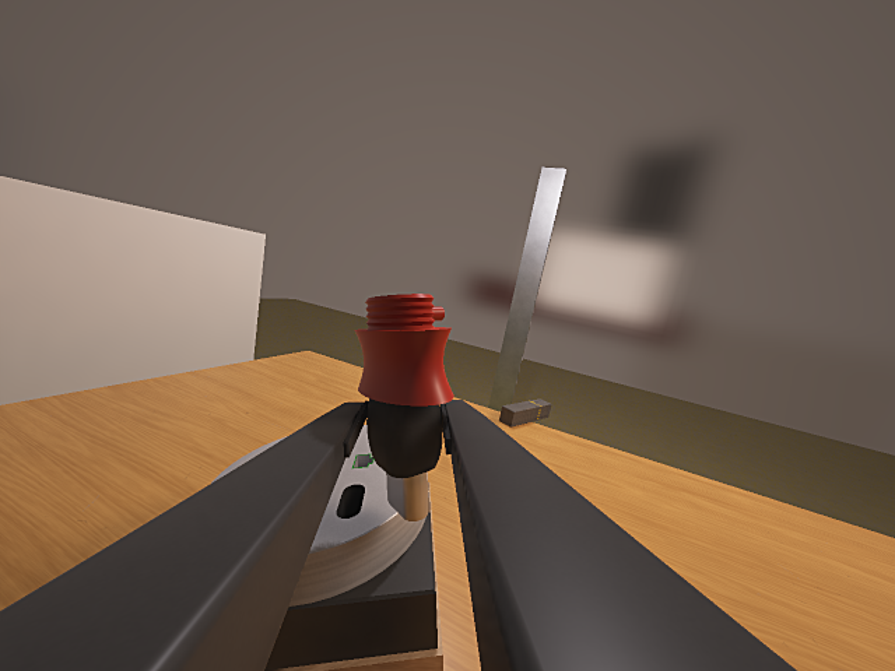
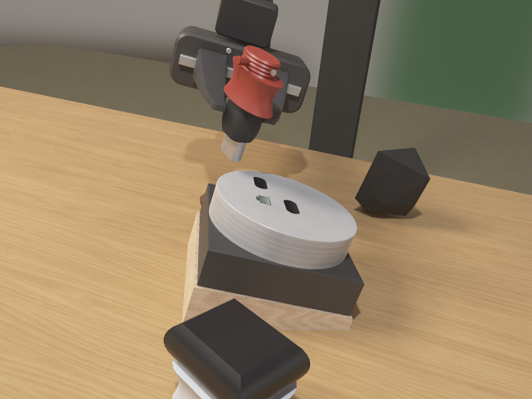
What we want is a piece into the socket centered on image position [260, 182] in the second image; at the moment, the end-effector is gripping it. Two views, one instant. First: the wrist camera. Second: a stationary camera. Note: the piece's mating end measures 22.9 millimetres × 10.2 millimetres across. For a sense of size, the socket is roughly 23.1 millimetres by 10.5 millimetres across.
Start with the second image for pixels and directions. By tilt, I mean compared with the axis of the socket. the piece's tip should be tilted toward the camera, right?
yes
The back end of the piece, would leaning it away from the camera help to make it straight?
Yes
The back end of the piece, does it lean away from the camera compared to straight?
No
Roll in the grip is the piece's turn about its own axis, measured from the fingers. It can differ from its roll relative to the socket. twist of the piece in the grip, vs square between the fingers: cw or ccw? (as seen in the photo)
ccw
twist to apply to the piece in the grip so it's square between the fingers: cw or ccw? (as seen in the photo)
cw
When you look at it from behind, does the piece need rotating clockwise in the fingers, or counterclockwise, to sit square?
clockwise
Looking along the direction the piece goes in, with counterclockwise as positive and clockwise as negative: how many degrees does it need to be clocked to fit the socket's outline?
-29°
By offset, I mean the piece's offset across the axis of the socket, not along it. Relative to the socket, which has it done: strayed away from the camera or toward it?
away
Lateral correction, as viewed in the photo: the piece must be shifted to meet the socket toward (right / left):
Right
